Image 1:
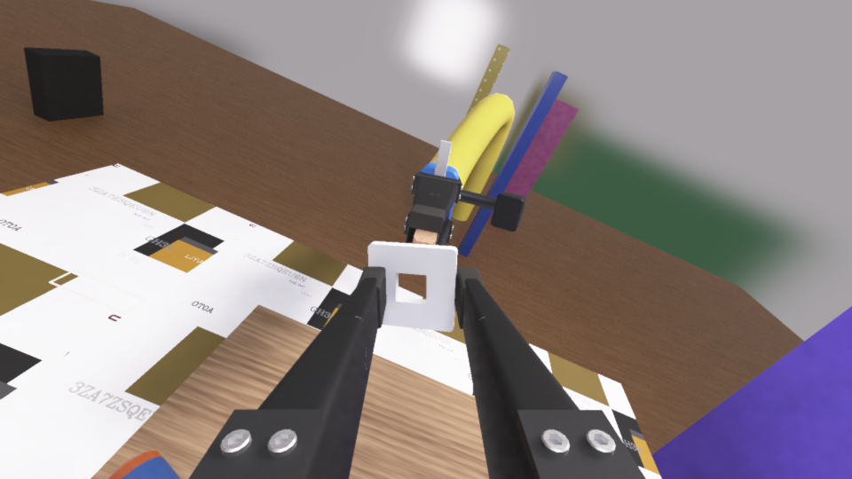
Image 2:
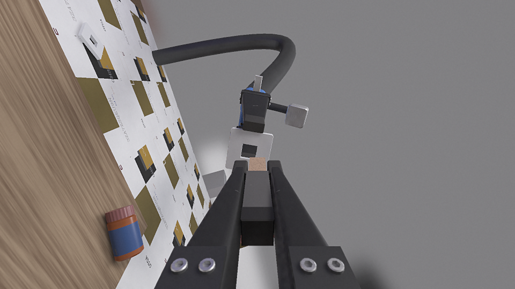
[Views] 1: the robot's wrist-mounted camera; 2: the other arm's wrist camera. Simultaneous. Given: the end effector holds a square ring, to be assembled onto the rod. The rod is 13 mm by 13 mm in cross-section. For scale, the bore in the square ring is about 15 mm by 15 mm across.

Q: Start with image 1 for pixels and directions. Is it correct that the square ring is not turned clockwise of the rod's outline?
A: Yes

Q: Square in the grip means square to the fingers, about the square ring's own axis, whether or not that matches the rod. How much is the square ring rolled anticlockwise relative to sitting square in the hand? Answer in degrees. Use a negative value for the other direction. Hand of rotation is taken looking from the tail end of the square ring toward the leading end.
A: 0

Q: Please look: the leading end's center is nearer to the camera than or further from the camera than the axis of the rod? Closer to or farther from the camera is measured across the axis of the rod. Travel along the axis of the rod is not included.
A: further

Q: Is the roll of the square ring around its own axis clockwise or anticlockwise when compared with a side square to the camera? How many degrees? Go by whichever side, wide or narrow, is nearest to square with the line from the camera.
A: 26° anticlockwise

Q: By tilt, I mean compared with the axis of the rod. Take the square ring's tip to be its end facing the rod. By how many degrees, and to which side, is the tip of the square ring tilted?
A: 6° to the right

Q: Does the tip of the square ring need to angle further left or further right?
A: Further left
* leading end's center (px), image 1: (413, 284)
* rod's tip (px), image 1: (422, 249)
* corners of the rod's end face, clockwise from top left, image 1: (416, 240), (431, 244), (428, 258), (413, 255)
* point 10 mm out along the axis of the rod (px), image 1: (420, 255)
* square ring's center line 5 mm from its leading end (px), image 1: (411, 288)
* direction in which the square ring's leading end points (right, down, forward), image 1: [0.18, -0.26, 0.95]
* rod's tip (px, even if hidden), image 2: (257, 163)
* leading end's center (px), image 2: (248, 152)
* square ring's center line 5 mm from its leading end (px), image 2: (249, 150)
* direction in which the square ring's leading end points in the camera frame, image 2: [-0.01, 0.22, -0.98]
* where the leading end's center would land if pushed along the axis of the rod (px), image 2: (247, 163)
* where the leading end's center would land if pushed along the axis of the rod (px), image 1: (419, 263)

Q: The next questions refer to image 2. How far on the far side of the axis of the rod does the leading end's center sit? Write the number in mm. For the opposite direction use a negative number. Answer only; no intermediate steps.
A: +0.8
